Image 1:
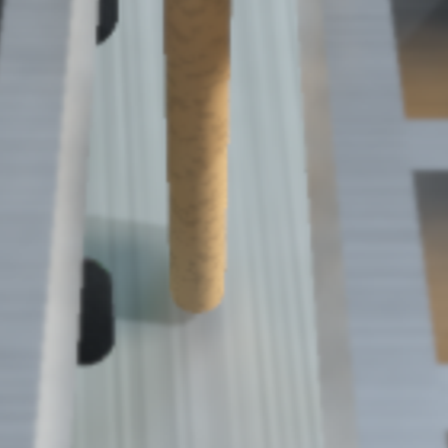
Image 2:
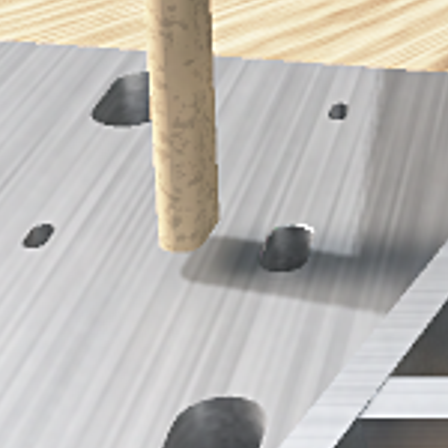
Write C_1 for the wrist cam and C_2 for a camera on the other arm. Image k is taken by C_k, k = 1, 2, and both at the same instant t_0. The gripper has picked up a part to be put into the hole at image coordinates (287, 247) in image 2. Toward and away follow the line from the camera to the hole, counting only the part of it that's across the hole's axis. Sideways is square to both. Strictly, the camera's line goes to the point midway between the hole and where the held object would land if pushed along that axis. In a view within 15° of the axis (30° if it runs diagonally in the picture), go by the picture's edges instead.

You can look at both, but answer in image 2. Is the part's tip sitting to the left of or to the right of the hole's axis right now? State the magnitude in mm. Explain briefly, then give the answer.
Bottom at (190, 230), hole at (287, 247)
Gap along the axis ≈ 3.0 mm
Pushed straight in, it lands at (191, 254)
Its miss has a component of 95.7 px to the left
Scale that way ≈ 10.39 px/mm
Offset = 95.7 / 10.39 = 9.2 mm
So: 9.2 mm left
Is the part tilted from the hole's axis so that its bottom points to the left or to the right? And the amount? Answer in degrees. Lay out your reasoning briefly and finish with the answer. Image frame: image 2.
Bottom at (190, 230)
20 mm back along its center line: (180, 50)
If it were straight, that would be at (176, 53)
The difference has a component of 4.1 px to the right
At about 11.57 px/mm, that's 4.1 / 11.57 = 0.4 mm
Its back end leans asin(0.4 / 20) = 1° that way, so its bottom points to the left
So: 1° left
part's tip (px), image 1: (197, 261)
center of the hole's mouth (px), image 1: (83, 311)
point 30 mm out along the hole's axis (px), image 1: (65, 101)
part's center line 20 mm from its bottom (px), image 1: (197, 133)
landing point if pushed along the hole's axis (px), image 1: (196, 279)
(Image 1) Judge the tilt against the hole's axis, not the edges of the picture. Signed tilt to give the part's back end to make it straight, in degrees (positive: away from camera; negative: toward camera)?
+2°
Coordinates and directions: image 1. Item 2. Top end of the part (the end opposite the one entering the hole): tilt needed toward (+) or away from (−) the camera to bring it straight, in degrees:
-2°
